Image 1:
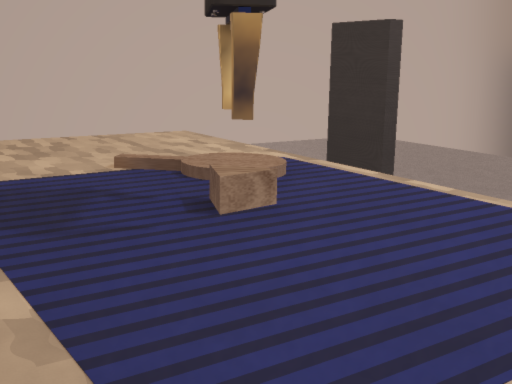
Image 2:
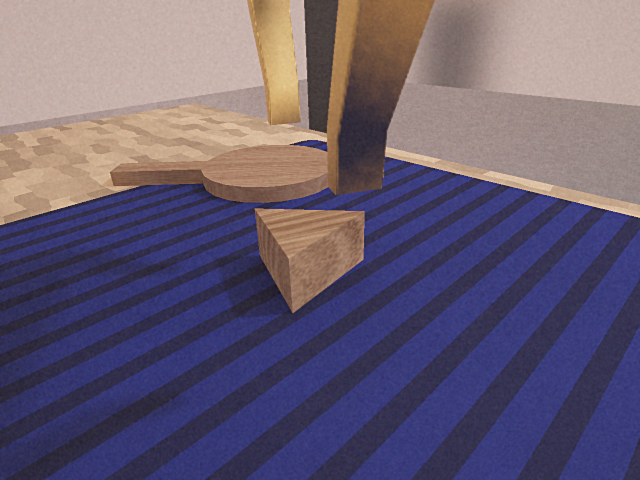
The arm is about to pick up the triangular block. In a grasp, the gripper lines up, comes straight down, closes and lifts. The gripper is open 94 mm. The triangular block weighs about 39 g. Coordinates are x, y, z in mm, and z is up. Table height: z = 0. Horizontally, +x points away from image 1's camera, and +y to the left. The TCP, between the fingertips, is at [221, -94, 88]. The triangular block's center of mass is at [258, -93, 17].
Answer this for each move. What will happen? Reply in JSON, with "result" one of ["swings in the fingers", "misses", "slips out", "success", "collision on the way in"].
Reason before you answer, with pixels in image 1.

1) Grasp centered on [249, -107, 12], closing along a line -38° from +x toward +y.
Open fingertips: [216, 203] and [280, 187]
Their height above the table: 12 mm
Way in: clear.
The fingers overlap it by 22 mm from their tips.
Width at the pads: 66 mm
Once gripped, the pads press on it head-on.
Weight: about 39 g
Center of mass: [235, 187], 17 mm horizontally from the middle of where it's gripped
The pads can hold that.
Answer: {"result": "success"}
